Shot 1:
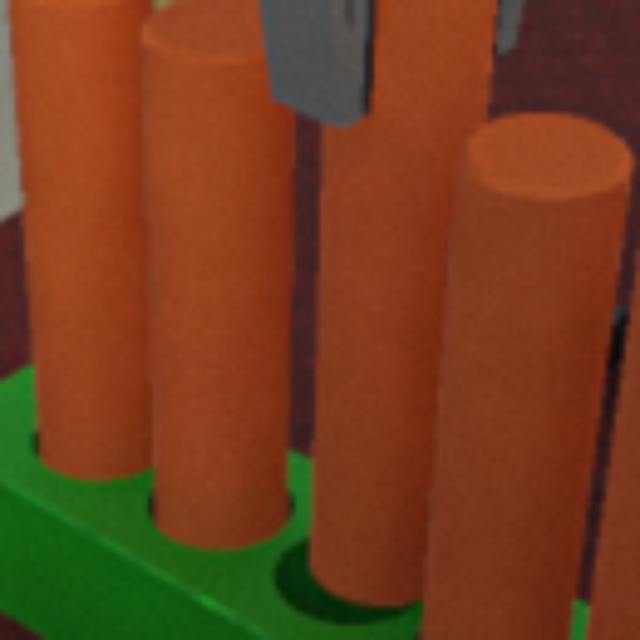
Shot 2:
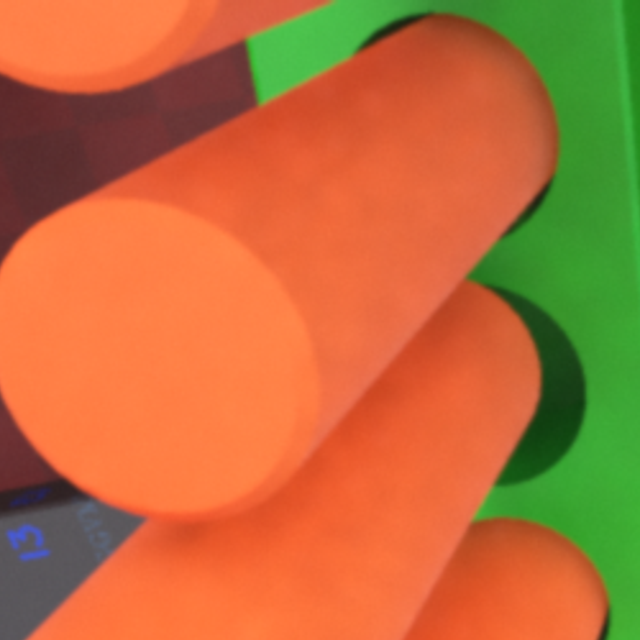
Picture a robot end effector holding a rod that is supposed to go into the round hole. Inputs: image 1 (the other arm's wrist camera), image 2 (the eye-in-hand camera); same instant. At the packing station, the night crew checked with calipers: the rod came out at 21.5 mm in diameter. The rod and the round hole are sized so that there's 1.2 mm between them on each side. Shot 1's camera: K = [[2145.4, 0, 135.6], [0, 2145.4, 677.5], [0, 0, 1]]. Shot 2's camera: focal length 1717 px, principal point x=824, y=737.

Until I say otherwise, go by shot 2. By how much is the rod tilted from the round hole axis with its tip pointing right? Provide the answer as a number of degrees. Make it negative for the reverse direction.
0

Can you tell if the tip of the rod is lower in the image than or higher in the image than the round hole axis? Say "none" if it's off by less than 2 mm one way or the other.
Higher

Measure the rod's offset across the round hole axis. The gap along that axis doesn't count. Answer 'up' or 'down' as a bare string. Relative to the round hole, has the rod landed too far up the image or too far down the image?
up

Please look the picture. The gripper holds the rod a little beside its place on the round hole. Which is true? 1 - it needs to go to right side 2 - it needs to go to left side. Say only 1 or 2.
1

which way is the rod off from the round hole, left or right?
left
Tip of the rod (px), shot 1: x=379, y=567
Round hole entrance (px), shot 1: x=350, y=576
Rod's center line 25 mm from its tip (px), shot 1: x=387, y=432
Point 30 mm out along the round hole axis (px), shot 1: x=358, y=414
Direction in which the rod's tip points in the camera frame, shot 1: [0.03, 0.76, 0.65]
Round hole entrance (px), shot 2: x=482, y=387
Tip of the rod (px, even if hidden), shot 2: x=446, y=366
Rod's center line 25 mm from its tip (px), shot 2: x=387, y=444
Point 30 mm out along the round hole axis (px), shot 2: x=415, y=484
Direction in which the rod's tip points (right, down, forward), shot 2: [0.04, -0.49, 0.87]
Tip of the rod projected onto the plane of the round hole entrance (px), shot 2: x=450, y=362
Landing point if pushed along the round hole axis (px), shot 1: x=379, y=575
